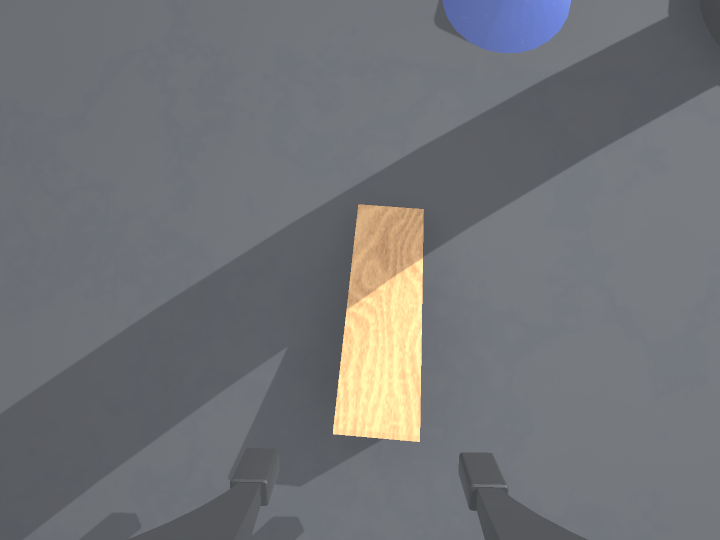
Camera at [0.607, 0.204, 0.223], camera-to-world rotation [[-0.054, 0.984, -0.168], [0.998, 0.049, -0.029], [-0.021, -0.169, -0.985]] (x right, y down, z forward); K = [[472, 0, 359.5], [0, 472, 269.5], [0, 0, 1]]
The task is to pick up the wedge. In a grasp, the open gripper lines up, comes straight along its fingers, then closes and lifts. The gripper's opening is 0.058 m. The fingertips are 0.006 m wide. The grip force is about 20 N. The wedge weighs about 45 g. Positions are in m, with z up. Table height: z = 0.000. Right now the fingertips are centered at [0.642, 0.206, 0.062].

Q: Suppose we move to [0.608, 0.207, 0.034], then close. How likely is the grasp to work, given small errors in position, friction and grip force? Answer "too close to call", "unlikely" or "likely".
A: unlikely

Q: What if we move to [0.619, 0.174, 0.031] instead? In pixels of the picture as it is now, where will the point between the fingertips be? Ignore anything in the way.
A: [292, 378]

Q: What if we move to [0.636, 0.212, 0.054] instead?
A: [388, 437]

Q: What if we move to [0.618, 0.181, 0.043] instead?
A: [305, 376]

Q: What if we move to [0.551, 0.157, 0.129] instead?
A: [165, 79]
